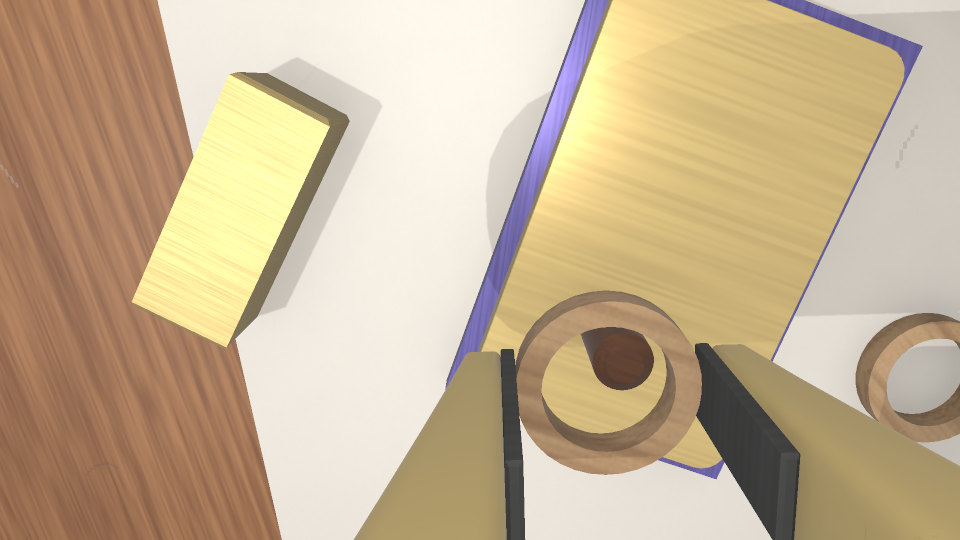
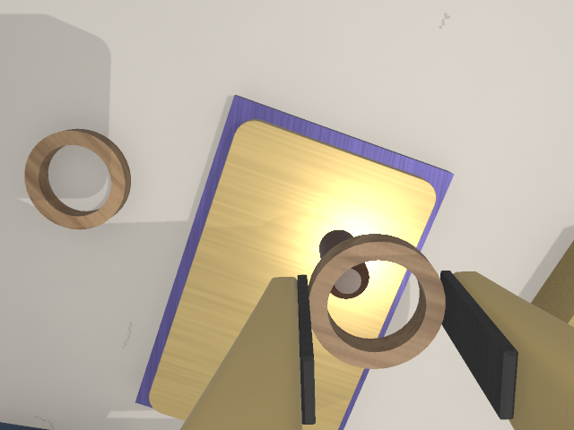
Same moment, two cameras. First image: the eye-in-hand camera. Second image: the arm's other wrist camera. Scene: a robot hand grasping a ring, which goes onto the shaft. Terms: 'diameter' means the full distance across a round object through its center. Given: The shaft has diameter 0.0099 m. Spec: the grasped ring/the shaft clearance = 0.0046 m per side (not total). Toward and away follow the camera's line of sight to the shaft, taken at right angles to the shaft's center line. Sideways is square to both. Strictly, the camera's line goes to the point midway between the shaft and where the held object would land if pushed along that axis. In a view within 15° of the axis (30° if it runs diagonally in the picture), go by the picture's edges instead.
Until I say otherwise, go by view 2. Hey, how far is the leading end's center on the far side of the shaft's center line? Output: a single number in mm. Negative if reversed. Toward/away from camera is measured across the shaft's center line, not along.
2

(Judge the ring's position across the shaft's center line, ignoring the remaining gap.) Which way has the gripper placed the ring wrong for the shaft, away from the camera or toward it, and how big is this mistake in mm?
Away from the camera, 2 mm.

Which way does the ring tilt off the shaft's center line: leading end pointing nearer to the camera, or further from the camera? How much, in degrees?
nearer, 0.1°

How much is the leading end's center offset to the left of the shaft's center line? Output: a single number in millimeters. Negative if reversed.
-4
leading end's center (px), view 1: (602,375)
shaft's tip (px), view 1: (625,366)
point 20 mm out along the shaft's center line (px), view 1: (652,422)
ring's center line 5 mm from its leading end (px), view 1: (607,388)
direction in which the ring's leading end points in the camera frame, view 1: [0.01, -0.24, 0.97]
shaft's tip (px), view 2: (347,281)
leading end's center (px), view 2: (372,295)
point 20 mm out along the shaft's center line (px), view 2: (358,321)
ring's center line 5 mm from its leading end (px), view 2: (376,305)
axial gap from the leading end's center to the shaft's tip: 6 mm
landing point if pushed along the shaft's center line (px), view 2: (368,285)
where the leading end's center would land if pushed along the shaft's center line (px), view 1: (597,360)
